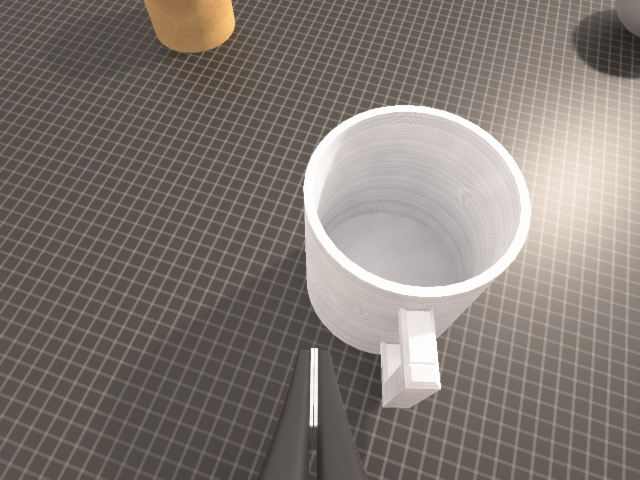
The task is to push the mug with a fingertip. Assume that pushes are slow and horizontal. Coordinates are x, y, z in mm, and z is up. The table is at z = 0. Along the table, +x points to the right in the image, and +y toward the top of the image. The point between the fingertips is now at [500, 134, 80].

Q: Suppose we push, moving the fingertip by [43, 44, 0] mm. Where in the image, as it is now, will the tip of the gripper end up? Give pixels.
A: [429, 242]

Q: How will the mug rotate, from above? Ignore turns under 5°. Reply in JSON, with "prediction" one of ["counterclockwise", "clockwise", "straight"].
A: {"prediction": "counterclockwise"}

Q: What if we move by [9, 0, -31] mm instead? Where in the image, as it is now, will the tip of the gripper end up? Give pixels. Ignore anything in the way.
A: [337, 375]
